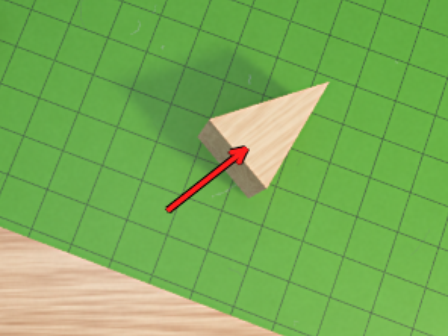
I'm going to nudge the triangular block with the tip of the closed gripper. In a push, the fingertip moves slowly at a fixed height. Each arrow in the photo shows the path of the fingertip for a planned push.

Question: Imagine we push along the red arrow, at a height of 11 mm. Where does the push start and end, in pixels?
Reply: From [168, 209] to [244, 149]

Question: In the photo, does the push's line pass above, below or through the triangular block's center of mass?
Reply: Through it

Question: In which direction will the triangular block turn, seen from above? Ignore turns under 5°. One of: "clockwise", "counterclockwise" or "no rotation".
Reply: no rotation
